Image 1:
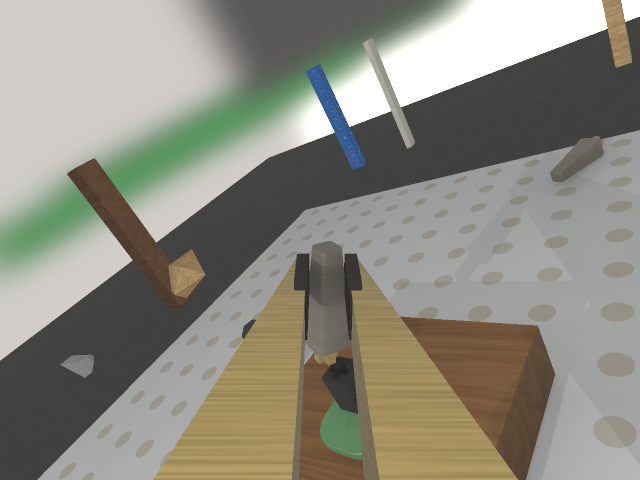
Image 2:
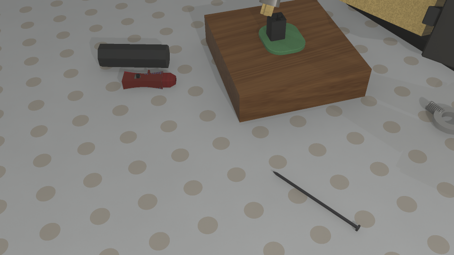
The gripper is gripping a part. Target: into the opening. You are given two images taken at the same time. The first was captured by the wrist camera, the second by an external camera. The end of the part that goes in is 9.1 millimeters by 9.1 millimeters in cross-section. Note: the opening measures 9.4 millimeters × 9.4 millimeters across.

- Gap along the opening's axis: 2.2 mm
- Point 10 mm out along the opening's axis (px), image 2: (277, 5)
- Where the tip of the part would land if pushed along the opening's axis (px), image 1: (328, 361)
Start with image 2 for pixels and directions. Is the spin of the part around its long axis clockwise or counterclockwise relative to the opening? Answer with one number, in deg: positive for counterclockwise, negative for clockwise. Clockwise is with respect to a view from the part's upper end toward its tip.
-21
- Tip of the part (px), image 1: (326, 358)
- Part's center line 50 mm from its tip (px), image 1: (327, 248)
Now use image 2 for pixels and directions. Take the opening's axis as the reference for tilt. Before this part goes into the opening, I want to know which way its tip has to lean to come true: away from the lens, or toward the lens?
Away from the lens
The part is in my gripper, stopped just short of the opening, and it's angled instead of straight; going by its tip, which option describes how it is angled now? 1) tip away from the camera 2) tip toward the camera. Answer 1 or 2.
2
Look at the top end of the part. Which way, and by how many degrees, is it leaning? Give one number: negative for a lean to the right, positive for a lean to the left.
-14°
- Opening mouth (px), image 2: (276, 17)
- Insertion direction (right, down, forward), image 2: [0.02, 0.70, 0.71]
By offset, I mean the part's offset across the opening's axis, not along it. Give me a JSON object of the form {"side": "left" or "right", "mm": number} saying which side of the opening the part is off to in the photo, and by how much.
{"side": "left", "mm": 8.7}
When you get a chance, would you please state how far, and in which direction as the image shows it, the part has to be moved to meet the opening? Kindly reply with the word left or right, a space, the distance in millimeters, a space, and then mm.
right 8.7 mm
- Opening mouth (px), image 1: (339, 369)
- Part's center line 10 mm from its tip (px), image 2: (269, 2)
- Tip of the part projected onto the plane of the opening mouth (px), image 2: (265, 17)
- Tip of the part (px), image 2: (265, 14)
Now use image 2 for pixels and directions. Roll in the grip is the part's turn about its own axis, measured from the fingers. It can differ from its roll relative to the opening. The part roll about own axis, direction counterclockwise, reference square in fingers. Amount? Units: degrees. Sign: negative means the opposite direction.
31
